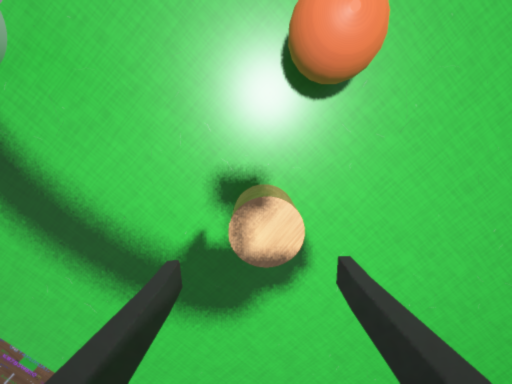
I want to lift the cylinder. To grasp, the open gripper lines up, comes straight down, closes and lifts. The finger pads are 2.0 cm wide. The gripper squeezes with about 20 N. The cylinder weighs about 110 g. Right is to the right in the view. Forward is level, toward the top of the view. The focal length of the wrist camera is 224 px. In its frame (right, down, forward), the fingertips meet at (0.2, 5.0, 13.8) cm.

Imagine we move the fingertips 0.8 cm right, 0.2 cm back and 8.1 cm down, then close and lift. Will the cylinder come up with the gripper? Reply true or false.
true

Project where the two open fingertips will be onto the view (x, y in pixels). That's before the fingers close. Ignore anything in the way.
(216, 226) and (315, 224)

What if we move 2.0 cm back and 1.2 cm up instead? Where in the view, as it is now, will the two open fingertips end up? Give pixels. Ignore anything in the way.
(177, 317) and (341, 313)

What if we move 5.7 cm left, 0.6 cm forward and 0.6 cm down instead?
(93, 260) and (244, 256)

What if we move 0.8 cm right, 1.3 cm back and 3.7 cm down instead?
(207, 261) and (328, 257)
